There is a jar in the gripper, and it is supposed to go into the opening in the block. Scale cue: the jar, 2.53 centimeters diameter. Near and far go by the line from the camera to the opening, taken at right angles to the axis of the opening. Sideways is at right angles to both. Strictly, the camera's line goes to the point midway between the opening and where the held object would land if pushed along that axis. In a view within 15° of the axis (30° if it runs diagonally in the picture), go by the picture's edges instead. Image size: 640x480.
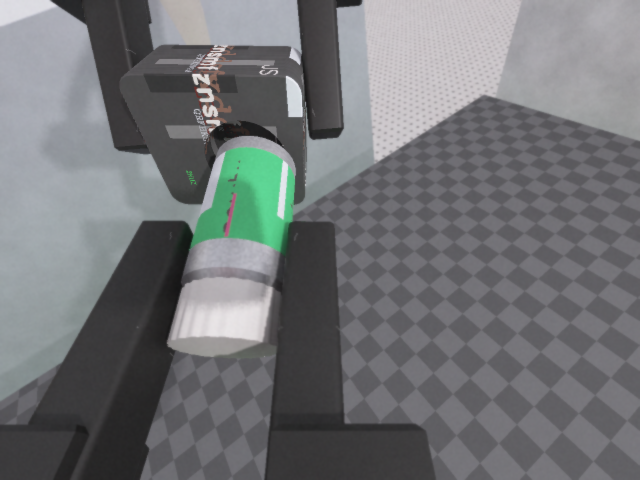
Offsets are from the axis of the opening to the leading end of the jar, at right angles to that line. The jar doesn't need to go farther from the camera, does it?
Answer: Yes, it does.
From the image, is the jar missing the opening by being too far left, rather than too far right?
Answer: No
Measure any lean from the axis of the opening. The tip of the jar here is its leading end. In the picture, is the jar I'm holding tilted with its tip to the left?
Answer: Yes
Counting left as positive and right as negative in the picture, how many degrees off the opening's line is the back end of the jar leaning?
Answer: -3.1°
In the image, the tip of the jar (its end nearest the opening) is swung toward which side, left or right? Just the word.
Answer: left
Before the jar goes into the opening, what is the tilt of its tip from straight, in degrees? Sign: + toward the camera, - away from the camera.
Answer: +8.8°
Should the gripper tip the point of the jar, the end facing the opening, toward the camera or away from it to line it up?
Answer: Away from it
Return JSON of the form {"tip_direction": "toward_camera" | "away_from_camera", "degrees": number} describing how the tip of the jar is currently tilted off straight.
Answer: {"tip_direction": "toward_camera", "degrees": 8.8}
